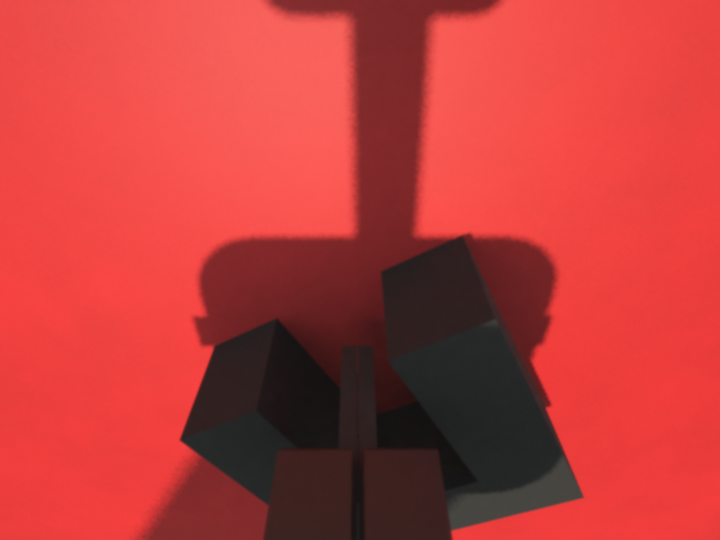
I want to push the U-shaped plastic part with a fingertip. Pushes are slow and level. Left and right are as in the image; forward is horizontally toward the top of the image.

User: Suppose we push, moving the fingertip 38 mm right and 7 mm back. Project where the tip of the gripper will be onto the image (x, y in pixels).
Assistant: (496, 390)

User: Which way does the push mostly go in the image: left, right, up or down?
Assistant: right

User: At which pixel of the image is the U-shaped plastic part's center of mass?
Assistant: (400, 427)

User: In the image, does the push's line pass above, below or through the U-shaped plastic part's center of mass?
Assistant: Above it

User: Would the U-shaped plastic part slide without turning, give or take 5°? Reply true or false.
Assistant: false
